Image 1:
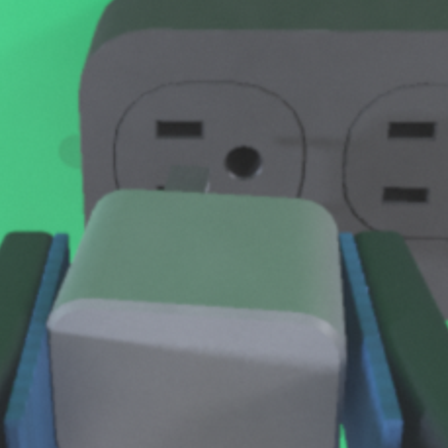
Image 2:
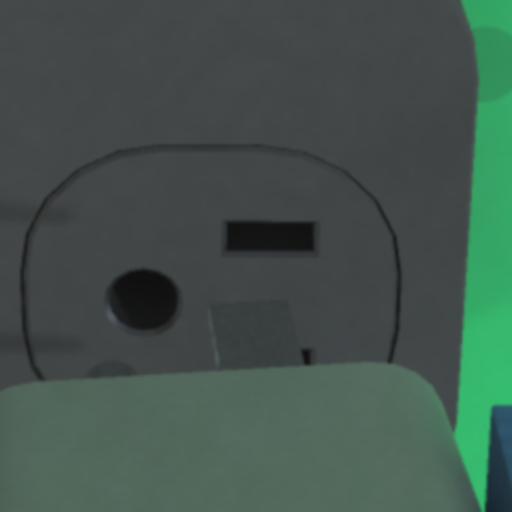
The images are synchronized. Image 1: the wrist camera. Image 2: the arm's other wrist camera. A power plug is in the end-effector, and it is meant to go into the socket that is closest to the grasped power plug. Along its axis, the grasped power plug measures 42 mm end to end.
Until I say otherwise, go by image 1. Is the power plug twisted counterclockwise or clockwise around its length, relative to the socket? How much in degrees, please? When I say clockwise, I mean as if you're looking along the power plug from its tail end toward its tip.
0.4 degrees counterclockwise

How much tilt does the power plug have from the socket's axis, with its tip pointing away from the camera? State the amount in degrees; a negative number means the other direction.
+1.4

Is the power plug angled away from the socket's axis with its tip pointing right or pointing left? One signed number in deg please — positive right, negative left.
+5.9

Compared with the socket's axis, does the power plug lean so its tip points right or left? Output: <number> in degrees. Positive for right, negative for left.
+5.9

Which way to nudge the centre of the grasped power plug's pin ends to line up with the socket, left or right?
Left

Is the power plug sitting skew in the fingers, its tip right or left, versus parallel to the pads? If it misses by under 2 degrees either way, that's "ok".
Right

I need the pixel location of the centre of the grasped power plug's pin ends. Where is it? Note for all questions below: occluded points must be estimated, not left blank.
(223, 206)

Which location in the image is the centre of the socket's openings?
(209, 163)

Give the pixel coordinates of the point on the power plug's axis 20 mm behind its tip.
(211, 283)

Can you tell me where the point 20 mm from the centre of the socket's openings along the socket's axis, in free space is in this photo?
(210, 230)

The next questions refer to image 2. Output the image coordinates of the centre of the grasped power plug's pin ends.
(183, 378)

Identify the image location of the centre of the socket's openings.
(210, 303)

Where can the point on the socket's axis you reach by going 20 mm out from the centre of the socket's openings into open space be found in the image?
(209, 440)

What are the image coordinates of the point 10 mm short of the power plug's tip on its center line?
(195, 455)

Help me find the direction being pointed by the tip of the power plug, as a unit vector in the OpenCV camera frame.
[-0.10, -0.37, 0.92]

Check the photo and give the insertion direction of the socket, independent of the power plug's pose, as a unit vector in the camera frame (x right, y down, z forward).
[0.00, -0.36, 0.93]

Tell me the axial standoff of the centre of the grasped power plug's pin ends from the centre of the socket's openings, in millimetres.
12.5

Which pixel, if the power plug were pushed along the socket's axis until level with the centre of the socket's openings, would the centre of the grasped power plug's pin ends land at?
(186, 297)

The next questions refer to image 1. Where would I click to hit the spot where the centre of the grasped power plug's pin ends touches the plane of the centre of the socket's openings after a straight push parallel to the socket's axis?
(221, 166)
